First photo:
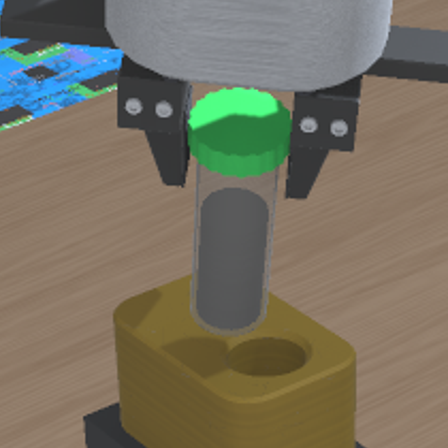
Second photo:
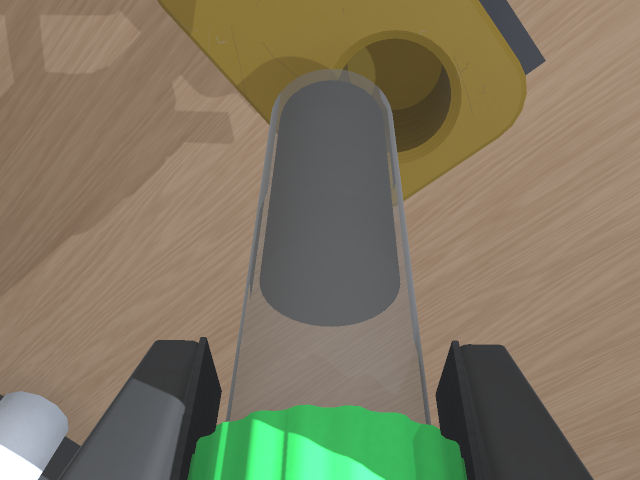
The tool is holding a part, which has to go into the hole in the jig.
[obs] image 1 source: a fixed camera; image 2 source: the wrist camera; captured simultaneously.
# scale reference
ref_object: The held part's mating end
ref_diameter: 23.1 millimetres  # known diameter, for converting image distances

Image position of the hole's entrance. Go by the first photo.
[266, 352]

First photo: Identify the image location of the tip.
[228, 311]

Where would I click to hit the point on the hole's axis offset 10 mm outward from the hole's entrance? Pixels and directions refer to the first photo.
[265, 323]

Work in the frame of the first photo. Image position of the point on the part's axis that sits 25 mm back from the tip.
[232, 249]

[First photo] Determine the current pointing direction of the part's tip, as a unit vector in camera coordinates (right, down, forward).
[-0.03, 0.59, 0.80]

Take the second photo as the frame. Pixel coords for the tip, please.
[331, 122]

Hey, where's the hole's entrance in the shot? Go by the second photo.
[392, 101]

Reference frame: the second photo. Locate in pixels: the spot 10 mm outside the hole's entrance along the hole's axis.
[391, 117]

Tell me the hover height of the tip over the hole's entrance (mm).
14

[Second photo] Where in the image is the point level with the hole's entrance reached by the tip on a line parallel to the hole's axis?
[339, 99]

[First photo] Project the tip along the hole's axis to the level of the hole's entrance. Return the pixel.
[229, 351]

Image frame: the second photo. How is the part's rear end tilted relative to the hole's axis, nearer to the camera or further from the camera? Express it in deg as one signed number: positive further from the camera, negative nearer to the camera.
+14
